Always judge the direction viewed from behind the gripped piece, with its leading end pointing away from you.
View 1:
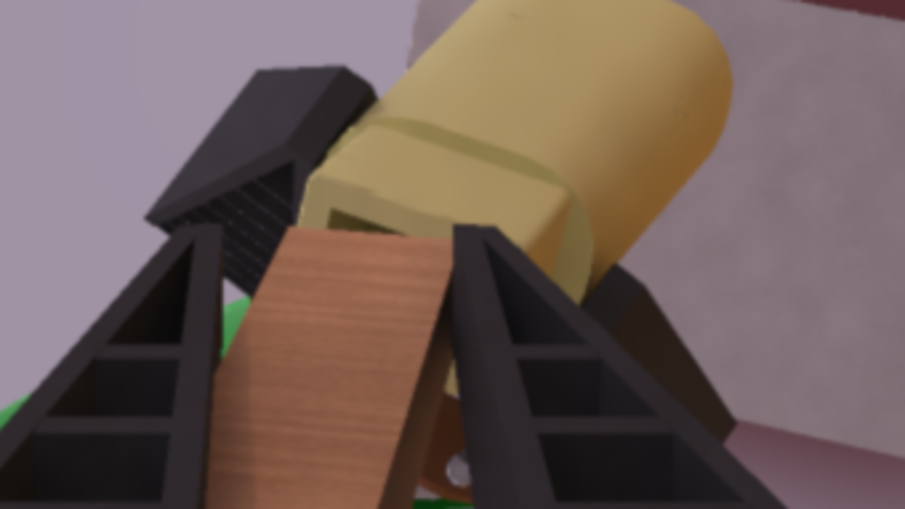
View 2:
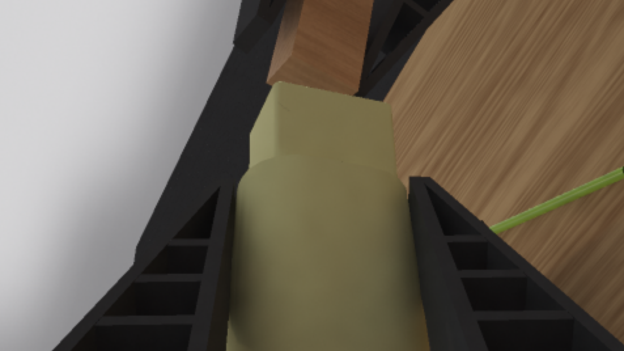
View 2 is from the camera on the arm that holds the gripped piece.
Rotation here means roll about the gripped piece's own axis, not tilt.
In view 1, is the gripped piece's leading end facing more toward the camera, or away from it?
toward
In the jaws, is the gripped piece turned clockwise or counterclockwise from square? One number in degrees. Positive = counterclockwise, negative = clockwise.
-18
